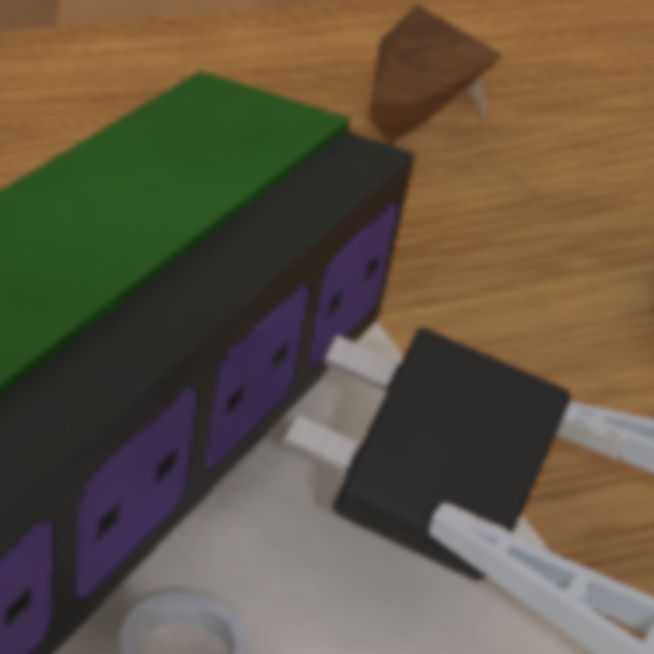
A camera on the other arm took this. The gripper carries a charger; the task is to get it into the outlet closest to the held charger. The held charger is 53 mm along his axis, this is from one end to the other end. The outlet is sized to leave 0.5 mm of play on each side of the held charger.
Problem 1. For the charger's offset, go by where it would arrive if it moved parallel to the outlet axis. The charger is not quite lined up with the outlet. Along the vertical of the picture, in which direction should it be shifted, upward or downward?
Downward

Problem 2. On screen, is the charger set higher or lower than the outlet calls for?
higher

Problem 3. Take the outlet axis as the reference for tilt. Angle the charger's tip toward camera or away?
away
